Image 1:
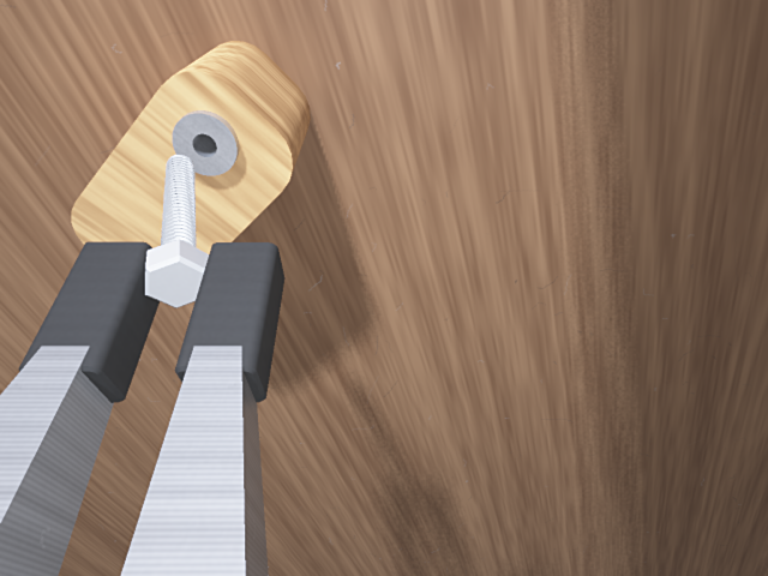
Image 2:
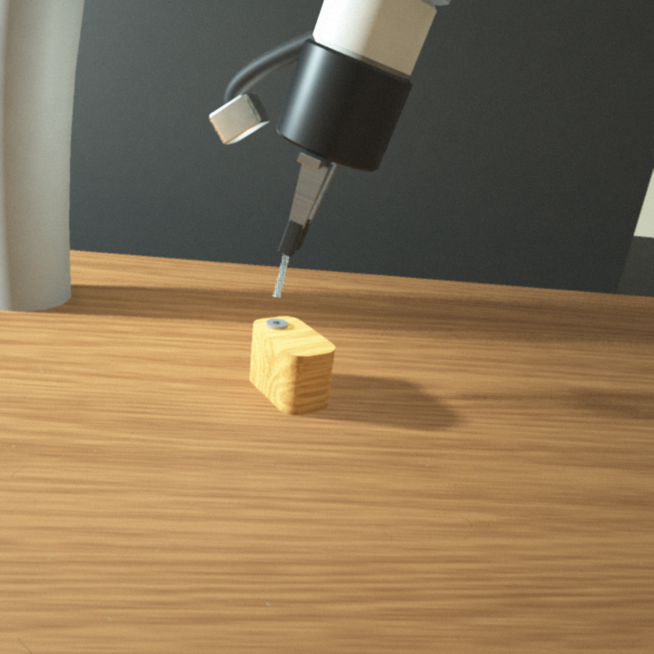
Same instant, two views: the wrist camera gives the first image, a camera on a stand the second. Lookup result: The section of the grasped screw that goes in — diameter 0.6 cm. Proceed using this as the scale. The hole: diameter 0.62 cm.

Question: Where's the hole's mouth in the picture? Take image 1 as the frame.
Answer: [204, 145]
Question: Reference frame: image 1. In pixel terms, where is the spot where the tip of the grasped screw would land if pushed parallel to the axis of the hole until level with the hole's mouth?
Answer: [205, 137]
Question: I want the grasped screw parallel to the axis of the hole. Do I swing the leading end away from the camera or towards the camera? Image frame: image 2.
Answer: away
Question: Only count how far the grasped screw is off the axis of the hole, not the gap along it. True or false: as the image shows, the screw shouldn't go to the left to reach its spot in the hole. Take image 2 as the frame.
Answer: True
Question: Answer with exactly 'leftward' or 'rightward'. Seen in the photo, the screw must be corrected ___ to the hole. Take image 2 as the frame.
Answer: rightward
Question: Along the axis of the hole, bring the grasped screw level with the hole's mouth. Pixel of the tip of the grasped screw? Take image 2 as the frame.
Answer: [274, 321]
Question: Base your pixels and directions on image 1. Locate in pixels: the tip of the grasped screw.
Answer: [180, 166]
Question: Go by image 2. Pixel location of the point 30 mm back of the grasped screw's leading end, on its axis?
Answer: [286, 256]
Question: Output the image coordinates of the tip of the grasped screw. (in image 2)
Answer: [276, 296]
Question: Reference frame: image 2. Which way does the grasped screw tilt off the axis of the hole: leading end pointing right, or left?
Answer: left
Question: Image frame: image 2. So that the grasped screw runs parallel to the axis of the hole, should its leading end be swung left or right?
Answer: right
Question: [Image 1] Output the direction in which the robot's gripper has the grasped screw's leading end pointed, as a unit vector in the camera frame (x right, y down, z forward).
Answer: [-0.29, -0.62, 0.72]
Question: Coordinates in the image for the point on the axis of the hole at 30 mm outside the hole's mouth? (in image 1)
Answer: [164, 194]
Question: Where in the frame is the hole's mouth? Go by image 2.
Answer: [277, 322]
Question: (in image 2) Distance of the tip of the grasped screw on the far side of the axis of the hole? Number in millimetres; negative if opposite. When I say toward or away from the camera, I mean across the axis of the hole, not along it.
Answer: 1.1
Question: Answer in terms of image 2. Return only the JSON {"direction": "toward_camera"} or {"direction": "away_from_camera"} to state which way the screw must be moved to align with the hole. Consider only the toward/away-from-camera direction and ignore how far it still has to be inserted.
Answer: {"direction": "toward_camera"}
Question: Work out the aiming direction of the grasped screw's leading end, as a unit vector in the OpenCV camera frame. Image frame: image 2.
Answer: [-0.24, 0.97, 0.11]
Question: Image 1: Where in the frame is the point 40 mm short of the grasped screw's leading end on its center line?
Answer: [178, 271]
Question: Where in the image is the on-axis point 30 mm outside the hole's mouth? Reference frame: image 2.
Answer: [280, 284]
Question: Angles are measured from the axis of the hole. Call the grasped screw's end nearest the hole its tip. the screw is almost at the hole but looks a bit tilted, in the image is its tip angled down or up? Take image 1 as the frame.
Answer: its tip is angled up.
